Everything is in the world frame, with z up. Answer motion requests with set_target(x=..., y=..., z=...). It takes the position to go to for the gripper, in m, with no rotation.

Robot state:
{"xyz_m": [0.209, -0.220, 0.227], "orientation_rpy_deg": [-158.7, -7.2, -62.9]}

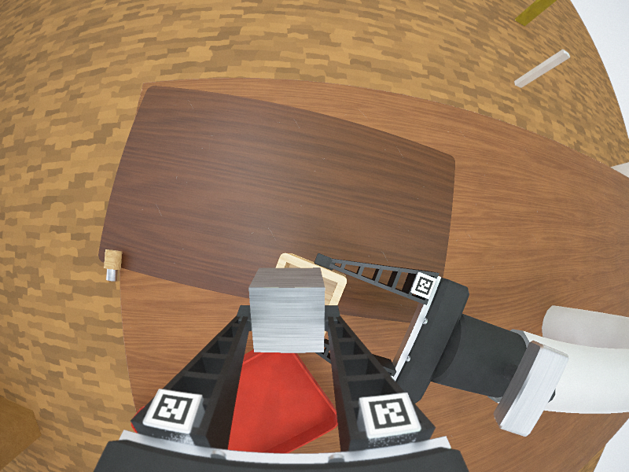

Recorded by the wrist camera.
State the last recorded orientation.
[-158.7, -7.2, -62.9]
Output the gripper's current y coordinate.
-0.220
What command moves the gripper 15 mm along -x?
set_target(x=0.194, y=-0.220, z=0.227)
